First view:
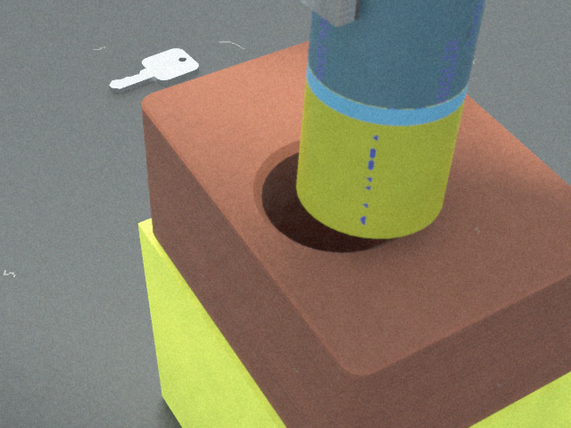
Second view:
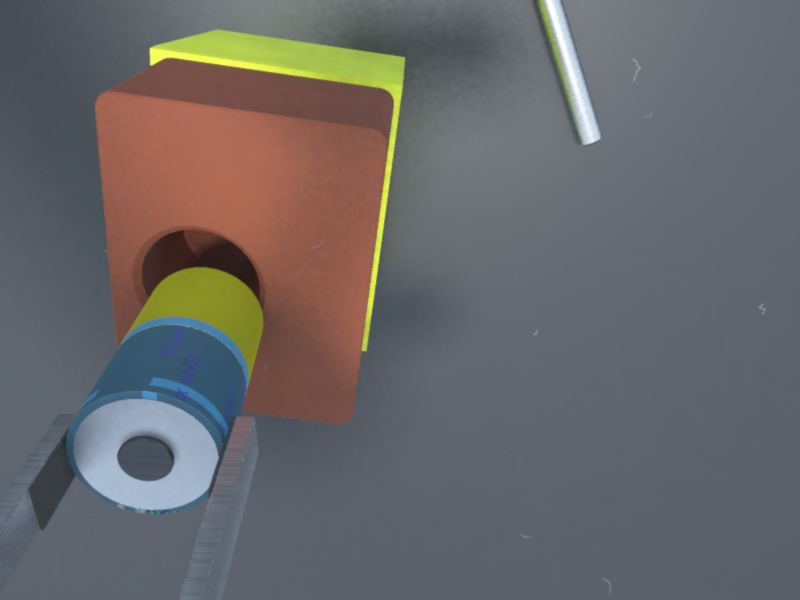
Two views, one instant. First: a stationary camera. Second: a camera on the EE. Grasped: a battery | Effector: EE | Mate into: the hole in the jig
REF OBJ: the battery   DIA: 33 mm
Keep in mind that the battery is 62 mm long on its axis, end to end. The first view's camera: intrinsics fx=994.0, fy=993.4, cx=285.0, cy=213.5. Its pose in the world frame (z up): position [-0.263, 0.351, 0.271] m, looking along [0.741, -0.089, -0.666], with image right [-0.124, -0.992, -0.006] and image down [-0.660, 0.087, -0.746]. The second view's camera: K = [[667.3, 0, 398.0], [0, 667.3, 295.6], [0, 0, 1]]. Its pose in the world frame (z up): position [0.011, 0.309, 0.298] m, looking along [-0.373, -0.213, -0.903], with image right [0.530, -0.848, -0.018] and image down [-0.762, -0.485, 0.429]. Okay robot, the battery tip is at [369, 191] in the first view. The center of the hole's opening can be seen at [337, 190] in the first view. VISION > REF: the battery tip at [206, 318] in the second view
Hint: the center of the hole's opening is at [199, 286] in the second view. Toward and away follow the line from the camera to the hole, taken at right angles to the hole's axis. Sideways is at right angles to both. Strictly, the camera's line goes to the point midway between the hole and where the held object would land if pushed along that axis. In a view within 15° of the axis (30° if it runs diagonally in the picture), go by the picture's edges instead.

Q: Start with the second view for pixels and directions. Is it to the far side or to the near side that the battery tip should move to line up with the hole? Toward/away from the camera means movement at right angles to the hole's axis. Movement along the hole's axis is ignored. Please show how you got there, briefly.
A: The second view: tip at [206, 318], hole at [199, 286]
The first view: tip at [369, 191], hole at [337, 190]
Let g be the gap along the axis, d the offset away from the second view's camera, and s the offset to the right in the second view
s ≈ 6.2 mm
In the second view it looks 7.0 mm out along the axis: 0.56 g + 0.83 d - 0.02 s = 7.0
In the first view it looks 0.7 mm out along the axis: 0.72 g - 0.68 d + 0.15 s = 0.7
Solving: g = 4.8 mm, d = 5.4 mm
So: near side
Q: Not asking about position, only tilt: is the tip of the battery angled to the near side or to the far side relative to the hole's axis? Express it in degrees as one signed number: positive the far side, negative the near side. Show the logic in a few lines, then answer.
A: Tip at [206, 318]
50 mm back along its center line: [160, 424]
If it were straight, that would be at [145, 434]
The difference has a component of 14.7 px to the near side
At about 3.27 px/mm, that's 14.7 / 3.27 = 4.5 mm
Its rear end leans asin(4.5 / 50) = 5° that way, so its tip points to the far side
So: +5
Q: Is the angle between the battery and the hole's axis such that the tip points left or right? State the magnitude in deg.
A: 2° left
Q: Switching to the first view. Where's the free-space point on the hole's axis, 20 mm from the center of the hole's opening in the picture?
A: [343, 124]
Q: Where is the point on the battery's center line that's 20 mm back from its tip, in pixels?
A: [380, 117]
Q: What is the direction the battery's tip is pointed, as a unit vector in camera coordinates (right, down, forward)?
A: [-0.06, 0.76, 0.64]
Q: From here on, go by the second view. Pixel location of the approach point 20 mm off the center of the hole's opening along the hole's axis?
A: [177, 323]
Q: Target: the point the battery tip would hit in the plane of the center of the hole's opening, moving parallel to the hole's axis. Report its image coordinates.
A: [210, 310]
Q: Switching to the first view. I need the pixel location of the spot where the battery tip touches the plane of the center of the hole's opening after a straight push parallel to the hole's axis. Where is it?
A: [367, 205]
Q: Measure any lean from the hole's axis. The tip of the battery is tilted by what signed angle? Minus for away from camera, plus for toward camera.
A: +6°
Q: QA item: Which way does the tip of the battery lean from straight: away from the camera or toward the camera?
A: The tip leans 6° toward the camera.
